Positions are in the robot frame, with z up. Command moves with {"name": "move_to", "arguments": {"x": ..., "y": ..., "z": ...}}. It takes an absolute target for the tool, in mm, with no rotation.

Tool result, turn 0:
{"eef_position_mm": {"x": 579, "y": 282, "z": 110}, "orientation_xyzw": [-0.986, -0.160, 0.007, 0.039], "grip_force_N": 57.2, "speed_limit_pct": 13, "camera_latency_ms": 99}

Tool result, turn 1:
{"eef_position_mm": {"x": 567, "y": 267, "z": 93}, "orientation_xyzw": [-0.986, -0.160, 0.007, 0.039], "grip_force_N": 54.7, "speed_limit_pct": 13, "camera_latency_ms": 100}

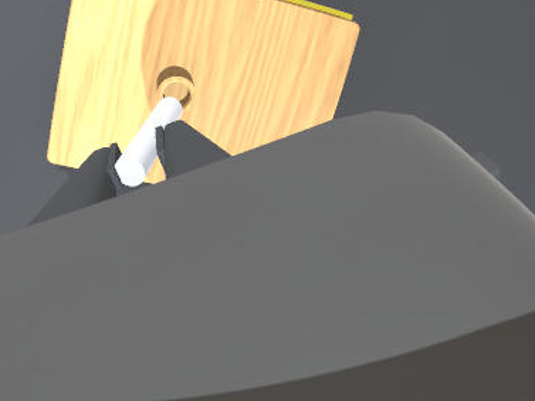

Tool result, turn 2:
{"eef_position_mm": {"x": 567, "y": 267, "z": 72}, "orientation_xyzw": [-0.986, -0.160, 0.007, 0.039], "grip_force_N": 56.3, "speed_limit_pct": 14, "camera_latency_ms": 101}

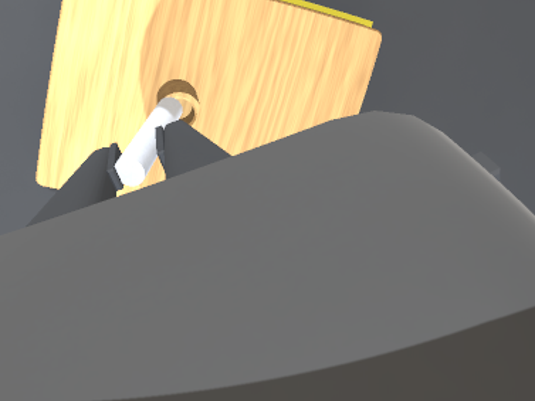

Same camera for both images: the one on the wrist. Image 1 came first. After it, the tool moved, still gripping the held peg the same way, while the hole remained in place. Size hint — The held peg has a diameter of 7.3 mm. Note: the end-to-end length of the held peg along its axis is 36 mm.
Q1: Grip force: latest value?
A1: 56.3 N

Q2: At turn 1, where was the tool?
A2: {"x": 567, "y": 267, "z": 93}
